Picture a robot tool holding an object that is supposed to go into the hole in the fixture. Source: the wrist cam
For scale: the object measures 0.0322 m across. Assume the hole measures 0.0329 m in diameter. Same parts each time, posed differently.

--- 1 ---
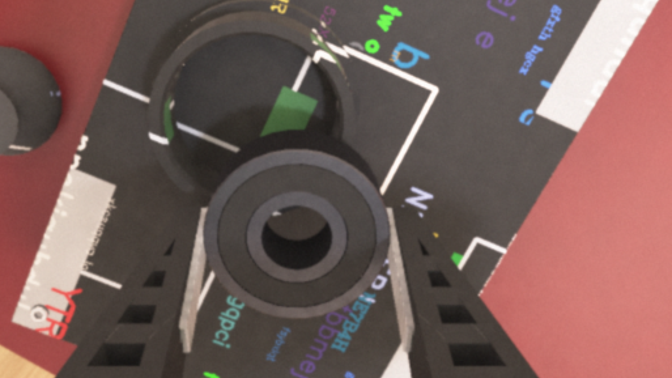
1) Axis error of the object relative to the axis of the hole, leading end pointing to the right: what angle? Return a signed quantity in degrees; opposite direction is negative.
0
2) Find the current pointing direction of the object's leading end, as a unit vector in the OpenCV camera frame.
[0.00, -0.26, 0.97]
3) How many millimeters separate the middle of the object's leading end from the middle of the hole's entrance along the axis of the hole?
3 mm

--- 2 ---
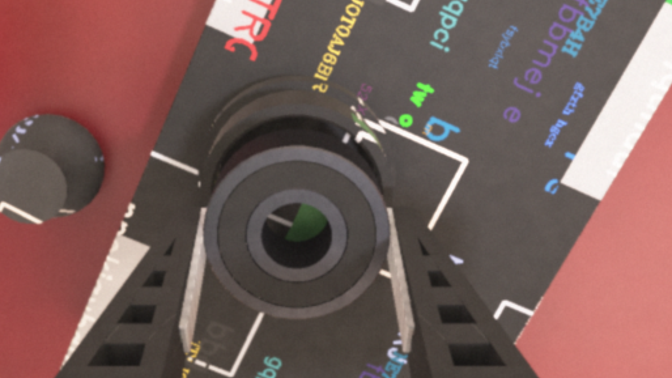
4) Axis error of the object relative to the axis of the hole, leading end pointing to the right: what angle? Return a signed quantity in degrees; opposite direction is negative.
0
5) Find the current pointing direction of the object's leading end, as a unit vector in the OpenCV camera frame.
[0.00, -0.21, 0.98]
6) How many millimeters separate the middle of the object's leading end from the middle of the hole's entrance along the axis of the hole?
6 mm

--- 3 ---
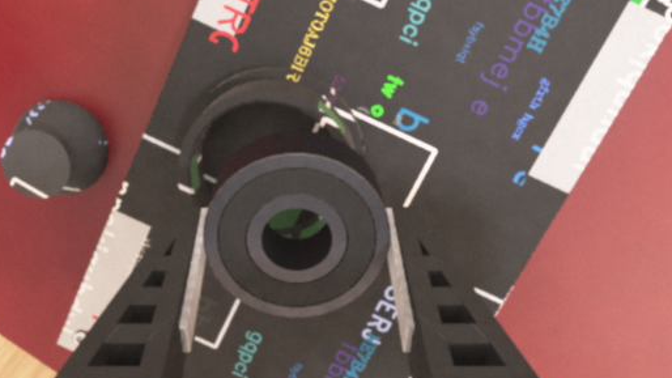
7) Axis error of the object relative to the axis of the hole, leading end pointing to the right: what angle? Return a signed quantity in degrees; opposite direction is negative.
-6
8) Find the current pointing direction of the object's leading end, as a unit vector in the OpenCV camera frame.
[0.00, -0.30, 0.95]
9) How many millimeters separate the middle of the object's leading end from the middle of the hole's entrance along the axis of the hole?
15 mm

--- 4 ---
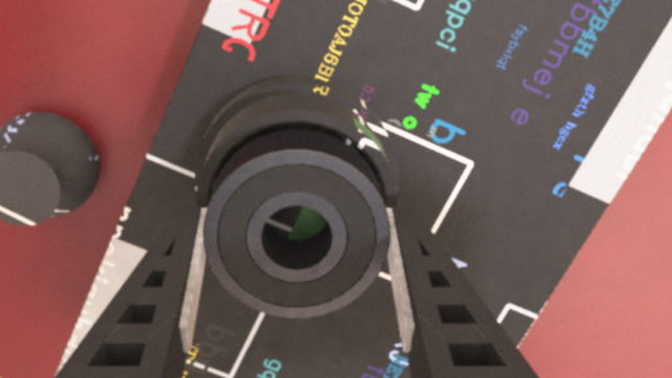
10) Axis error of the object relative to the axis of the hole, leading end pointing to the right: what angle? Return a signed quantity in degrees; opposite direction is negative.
0
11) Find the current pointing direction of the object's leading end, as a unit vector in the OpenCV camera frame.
[0.00, -0.26, 0.97]
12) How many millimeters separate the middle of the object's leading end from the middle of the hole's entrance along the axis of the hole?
2 mm

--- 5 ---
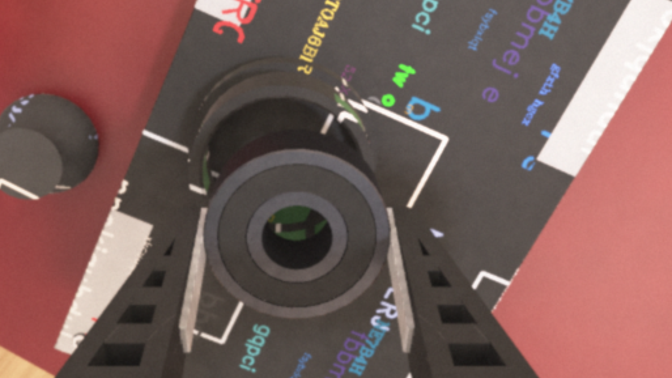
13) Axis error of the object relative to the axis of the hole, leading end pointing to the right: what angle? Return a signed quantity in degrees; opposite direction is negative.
0
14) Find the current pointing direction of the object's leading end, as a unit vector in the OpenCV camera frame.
[-0.01, -0.26, 0.97]
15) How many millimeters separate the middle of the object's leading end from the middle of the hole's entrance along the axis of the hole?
12 mm

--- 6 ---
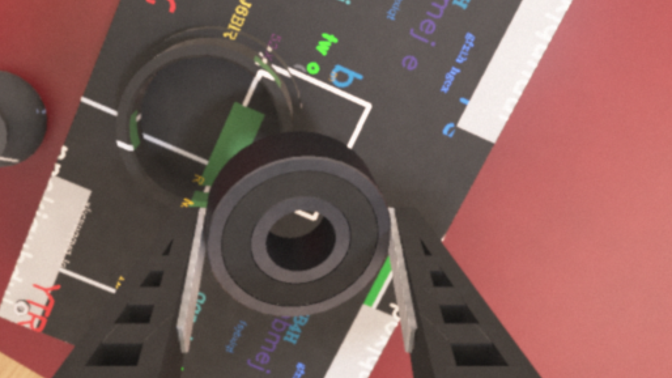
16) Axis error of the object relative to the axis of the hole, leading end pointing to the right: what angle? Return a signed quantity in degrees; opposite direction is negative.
-10
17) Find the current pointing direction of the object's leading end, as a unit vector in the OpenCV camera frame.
[-0.14, -0.34, 0.93]
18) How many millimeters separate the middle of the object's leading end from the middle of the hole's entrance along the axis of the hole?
21 mm
